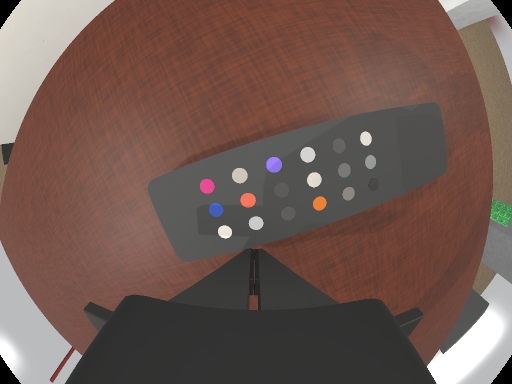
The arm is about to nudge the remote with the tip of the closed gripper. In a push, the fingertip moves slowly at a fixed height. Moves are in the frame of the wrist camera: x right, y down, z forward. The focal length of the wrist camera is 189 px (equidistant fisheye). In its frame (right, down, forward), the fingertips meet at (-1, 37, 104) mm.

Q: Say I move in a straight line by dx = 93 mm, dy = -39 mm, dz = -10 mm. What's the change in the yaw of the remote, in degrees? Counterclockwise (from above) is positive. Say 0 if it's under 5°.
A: 0
